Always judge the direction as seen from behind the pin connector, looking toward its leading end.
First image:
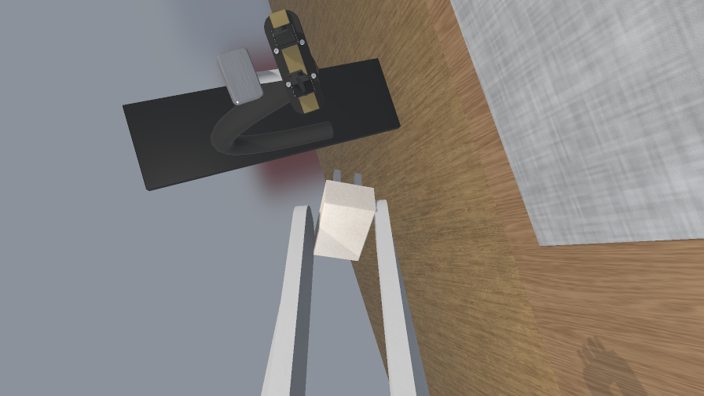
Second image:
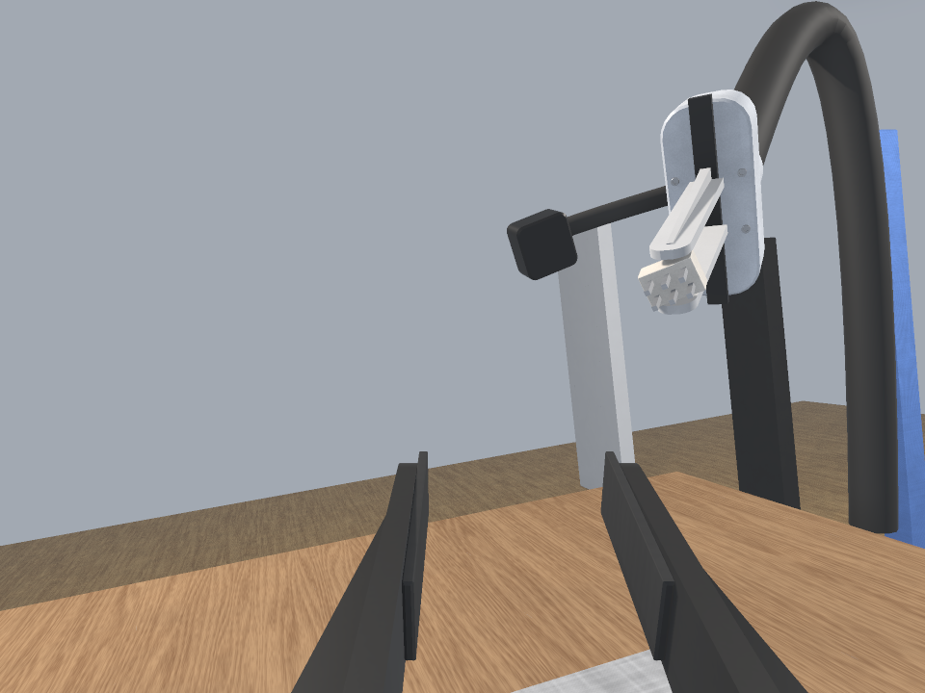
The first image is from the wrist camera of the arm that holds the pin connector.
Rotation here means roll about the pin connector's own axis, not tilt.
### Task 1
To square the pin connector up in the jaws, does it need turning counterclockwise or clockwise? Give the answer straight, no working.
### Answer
counterclockwise

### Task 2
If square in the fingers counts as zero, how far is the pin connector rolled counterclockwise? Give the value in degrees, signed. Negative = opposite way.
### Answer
-17.4

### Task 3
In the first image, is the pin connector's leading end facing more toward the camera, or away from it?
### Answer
away
